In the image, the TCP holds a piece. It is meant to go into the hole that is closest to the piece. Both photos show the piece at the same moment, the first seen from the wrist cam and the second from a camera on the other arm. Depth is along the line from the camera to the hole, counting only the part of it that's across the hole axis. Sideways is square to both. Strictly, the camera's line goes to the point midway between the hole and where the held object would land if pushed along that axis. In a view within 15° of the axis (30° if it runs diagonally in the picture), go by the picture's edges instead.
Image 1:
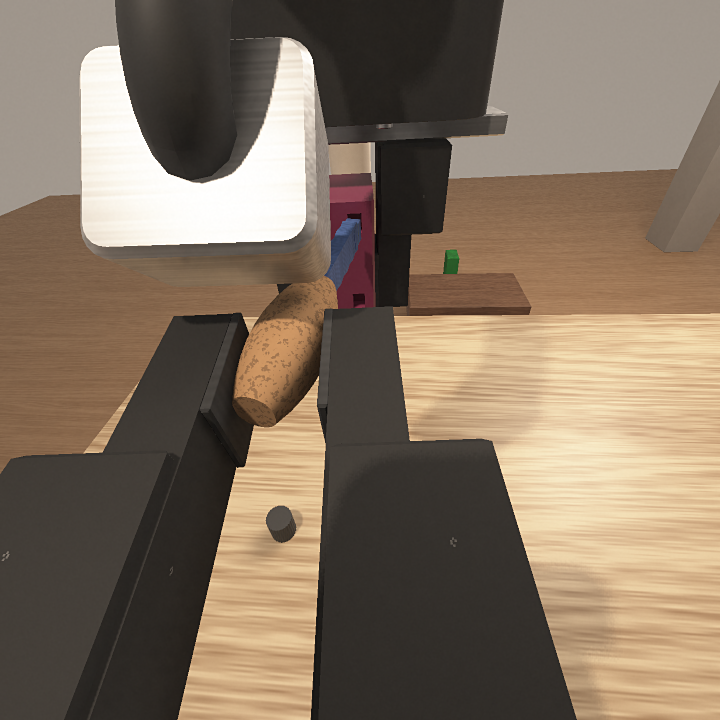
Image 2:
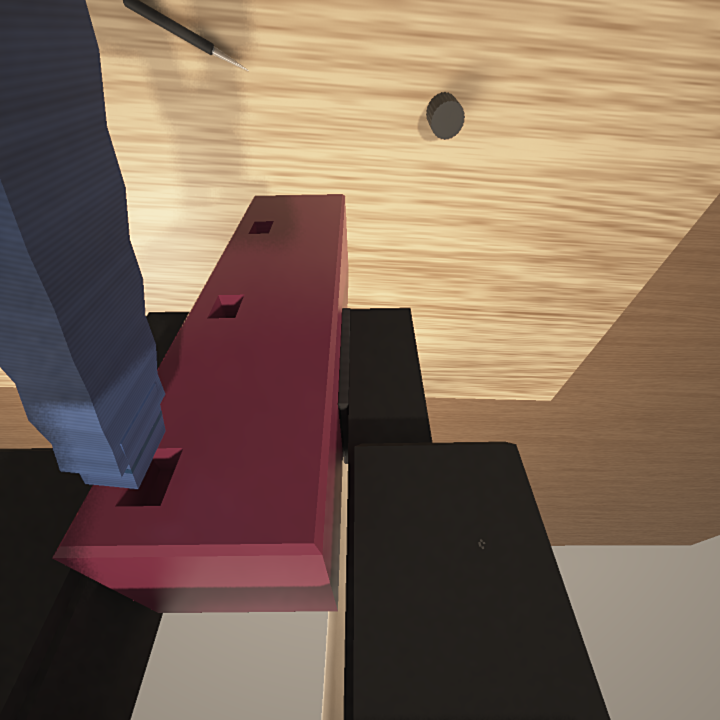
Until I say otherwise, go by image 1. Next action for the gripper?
Tilt the piece's tail end 15 deg right and 2 deg toward the camera, pivoting on its leading end. Shift the piece 0.5 mm away from the camera. Then guide it straight in.

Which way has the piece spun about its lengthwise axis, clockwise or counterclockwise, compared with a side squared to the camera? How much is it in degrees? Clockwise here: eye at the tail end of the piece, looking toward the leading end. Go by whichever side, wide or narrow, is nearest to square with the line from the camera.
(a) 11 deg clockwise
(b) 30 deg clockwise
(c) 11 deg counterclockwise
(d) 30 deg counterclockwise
d

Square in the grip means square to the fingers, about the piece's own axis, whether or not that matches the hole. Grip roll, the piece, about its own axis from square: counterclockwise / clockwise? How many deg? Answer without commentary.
0 deg
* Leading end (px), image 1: (354, 228)
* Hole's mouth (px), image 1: (354, 223)
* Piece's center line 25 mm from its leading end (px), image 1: (332, 269)
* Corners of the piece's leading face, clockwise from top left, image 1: (347, 218), (360, 218), (361, 238), (348, 237)
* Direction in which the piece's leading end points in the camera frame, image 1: [0.24, -0.71, 0.67]
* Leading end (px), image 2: (129, 457)
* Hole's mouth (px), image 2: (151, 475)
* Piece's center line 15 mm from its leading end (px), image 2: (89, 346)
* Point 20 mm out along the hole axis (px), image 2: (30, 338)
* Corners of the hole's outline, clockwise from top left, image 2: (143, 448), (183, 448), (160, 506), (114, 506)
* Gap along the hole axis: 4.8 mm
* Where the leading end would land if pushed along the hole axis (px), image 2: (150, 480)
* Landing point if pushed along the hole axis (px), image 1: (354, 222)

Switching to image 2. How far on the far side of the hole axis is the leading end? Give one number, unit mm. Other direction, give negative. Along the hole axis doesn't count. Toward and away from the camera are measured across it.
-0.4
